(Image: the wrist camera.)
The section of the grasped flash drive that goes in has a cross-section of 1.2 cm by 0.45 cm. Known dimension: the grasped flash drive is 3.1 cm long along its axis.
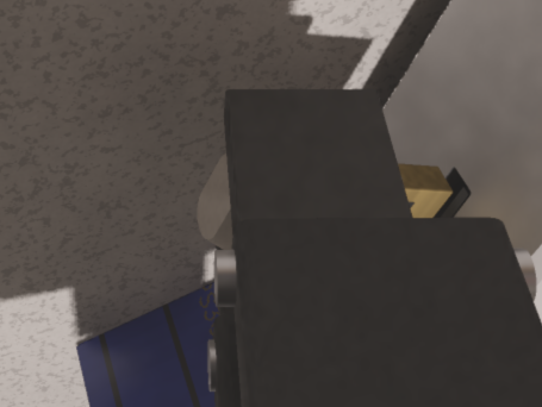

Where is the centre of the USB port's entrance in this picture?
(441, 208)

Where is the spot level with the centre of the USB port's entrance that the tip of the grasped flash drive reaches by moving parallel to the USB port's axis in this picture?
(445, 206)

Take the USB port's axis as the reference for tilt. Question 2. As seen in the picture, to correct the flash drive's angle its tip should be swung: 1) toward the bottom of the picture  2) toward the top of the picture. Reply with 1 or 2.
2

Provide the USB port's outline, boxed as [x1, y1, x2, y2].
[412, 165, 472, 249]

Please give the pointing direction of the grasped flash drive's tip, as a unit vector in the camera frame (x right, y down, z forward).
[0.92, 0.12, 0.37]

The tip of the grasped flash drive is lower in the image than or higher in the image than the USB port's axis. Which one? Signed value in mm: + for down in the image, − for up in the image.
-0.2

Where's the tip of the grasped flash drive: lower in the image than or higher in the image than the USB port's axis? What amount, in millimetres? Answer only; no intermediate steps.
0.2 mm higher

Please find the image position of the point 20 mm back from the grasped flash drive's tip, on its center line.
(296, 200)

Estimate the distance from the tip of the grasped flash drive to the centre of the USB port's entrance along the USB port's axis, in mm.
3.6

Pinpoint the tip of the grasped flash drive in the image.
(424, 207)
